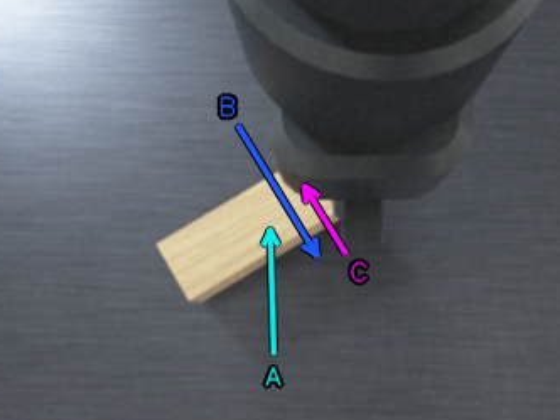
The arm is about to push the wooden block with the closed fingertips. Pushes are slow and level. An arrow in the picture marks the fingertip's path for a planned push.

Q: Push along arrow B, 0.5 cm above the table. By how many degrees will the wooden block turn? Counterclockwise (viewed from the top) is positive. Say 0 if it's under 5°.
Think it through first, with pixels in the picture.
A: The push goes from (238, 126) to (316, 254).
In the picture, it goes mostly down.
The center of mass is at (256, 229).
The push's line passes right of the center of mass.
Pushing down, right of the center of mass, turns it clockwise.
Answer: -65
